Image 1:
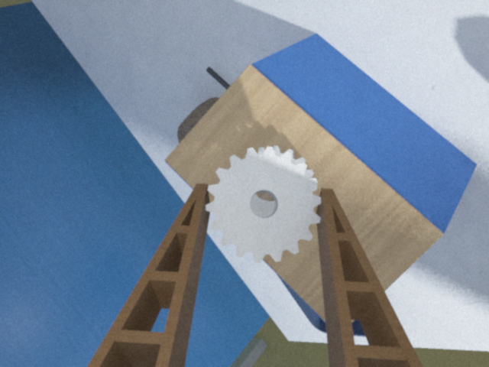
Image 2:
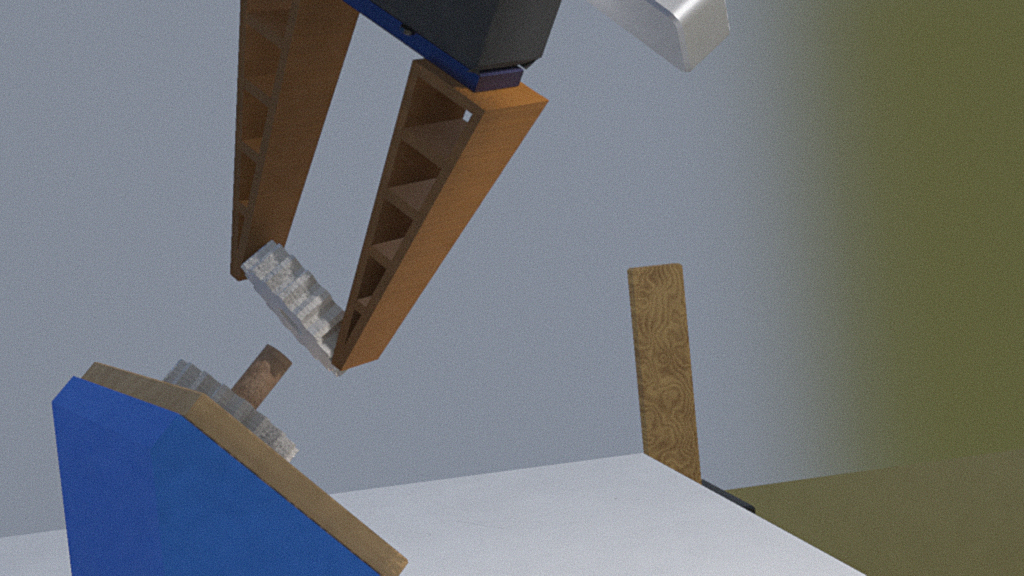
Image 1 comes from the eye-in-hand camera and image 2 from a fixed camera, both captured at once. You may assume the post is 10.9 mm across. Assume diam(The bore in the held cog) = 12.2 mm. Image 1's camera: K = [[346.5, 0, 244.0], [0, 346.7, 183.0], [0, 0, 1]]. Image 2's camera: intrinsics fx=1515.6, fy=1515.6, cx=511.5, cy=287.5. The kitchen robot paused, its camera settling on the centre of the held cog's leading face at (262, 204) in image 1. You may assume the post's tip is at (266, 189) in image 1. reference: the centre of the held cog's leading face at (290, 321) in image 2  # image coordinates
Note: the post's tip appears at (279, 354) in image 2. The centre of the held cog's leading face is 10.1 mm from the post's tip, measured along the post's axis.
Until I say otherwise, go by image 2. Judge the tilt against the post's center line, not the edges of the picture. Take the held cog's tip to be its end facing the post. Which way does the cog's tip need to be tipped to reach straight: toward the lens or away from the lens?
Toward the lens, by 3.6°.

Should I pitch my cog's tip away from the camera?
No.

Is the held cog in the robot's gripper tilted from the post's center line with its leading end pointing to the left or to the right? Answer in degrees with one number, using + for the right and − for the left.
-10.6

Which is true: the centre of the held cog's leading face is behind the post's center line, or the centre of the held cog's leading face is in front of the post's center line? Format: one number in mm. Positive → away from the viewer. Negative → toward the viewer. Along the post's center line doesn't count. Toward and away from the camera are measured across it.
-6

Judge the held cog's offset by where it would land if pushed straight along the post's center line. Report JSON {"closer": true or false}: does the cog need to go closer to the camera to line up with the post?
{"closer": false}

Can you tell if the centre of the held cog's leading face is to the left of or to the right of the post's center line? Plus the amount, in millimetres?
Left, 4 mm
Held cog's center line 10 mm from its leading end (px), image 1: (263, 204)
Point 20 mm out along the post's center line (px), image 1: (259, 188)
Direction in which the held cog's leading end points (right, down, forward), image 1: [0.01, 0.08, 1.00]
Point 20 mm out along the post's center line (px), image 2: (315, 308)
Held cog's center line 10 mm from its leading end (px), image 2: (312, 302)
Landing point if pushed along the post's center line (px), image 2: (271, 344)
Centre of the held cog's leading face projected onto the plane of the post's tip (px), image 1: (265, 204)
